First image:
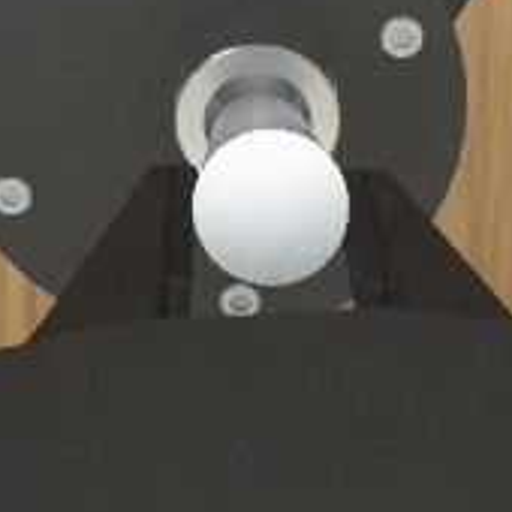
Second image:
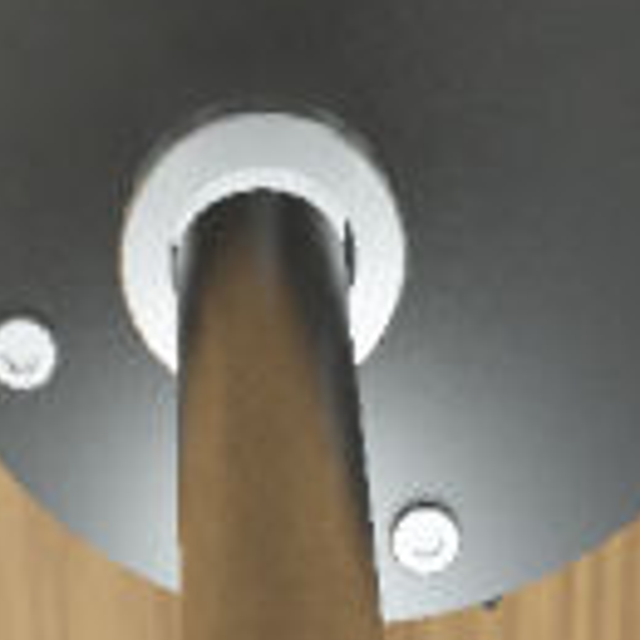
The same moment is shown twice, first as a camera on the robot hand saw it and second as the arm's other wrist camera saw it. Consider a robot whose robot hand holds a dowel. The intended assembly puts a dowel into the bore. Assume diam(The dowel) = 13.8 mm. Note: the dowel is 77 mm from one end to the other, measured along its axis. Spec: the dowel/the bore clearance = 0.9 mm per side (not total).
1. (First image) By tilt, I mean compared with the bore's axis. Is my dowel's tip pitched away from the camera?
Yes.
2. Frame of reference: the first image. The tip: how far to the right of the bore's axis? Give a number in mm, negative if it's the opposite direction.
0.3
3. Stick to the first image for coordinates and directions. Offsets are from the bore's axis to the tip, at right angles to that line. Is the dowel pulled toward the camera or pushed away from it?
pushed
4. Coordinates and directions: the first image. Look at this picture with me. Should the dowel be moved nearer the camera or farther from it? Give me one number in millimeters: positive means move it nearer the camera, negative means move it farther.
+0.8 mm
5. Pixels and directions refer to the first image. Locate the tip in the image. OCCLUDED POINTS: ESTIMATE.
(260, 141)
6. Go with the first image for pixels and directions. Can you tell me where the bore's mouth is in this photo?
(257, 122)
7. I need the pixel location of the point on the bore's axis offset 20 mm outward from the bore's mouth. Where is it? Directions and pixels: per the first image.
(259, 186)
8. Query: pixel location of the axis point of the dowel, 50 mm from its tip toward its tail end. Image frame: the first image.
(265, 177)
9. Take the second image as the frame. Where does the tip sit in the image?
(259, 264)
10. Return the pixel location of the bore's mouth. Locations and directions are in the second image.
(262, 263)
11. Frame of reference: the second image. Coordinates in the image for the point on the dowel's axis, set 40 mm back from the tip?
(278, 574)
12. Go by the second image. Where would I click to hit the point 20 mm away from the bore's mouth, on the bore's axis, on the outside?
(267, 313)
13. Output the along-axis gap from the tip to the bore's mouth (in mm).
4.6 mm
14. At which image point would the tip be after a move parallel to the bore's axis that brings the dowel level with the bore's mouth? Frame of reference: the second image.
(258, 253)
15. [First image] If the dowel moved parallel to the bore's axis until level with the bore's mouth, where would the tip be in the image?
(259, 127)
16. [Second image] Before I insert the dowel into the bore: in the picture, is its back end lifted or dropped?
Dropped
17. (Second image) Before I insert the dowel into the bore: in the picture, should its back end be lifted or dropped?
Lifted
